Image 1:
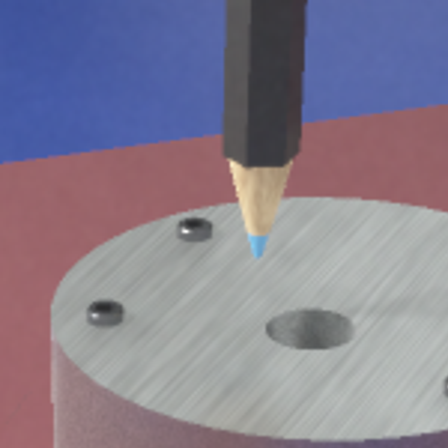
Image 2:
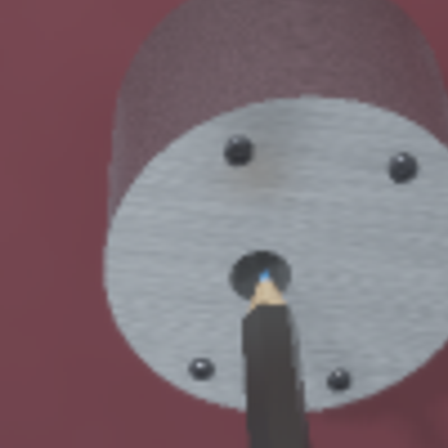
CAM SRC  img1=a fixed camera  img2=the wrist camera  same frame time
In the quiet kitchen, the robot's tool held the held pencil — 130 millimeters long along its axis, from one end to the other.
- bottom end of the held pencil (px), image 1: (257, 256)
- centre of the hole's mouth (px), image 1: (311, 329)
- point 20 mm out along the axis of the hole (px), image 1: (318, 190)
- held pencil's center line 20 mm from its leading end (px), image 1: (262, 112)
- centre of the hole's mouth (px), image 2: (260, 277)
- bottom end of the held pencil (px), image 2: (265, 274)
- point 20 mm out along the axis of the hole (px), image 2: (265, 342)
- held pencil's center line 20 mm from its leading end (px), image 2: (271, 343)
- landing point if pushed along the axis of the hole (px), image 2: (262, 243)
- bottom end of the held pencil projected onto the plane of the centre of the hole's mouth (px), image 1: (255, 321)
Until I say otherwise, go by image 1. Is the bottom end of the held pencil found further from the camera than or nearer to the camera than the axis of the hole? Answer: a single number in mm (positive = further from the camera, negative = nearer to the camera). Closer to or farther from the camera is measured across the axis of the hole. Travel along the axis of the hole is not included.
+2.1
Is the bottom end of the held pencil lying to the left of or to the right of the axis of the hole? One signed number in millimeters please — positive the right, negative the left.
-7.7
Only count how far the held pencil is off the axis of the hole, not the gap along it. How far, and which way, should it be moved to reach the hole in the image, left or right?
7.7 mm right
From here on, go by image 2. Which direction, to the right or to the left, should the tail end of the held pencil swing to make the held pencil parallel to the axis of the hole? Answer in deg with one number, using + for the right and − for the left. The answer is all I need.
0.0
